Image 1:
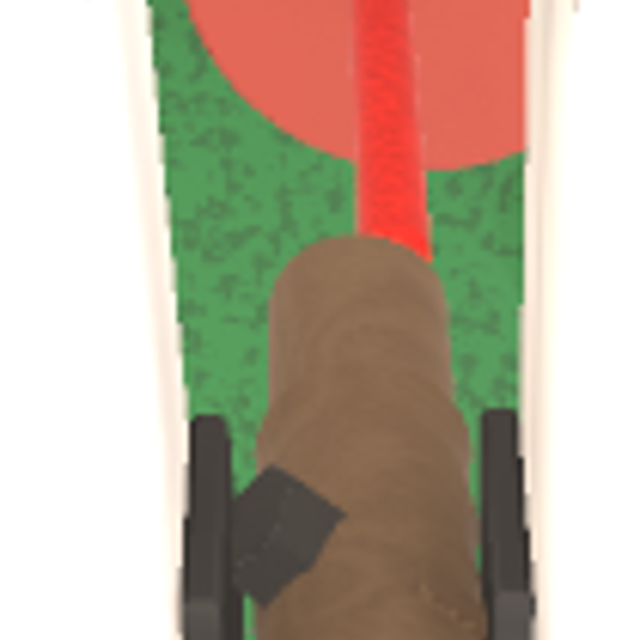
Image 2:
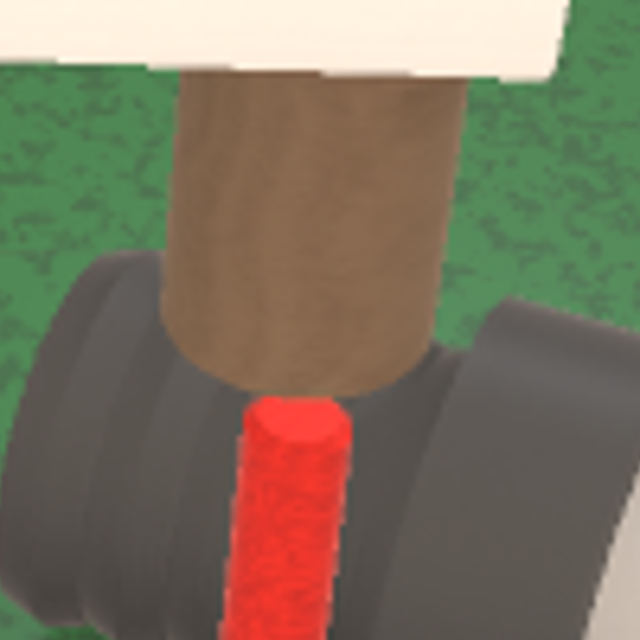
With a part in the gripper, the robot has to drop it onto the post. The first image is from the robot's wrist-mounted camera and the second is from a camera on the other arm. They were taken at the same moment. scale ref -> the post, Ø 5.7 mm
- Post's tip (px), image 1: (395, 261)
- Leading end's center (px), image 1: (357, 310)
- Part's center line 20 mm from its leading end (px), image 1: (363, 468)
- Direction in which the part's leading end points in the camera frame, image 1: [-0.04, -0.70, 0.71]
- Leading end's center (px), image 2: (296, 318)
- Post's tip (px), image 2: (299, 414)
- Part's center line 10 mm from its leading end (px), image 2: (315, 151)
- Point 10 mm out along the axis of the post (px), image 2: (317, 259)
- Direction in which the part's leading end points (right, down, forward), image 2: [-0.08, 0.76, 0.64]
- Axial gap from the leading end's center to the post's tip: 0.0087 m
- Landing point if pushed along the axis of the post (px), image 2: (281, 453)
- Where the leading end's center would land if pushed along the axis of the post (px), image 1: (355, 248)
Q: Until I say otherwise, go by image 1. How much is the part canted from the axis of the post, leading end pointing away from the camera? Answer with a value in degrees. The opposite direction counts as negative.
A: 0
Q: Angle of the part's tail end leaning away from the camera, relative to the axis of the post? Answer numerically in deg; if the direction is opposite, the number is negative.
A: 0
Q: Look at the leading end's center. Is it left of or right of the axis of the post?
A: Left
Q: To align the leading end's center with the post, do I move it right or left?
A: Right
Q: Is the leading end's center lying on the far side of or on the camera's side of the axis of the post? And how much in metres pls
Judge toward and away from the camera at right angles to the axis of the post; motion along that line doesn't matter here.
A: 0.0013 m to the camera's side
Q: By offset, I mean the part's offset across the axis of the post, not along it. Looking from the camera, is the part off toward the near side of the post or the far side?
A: Near side
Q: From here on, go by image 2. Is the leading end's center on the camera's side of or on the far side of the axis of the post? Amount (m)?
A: 0.0033 m to the camera's side
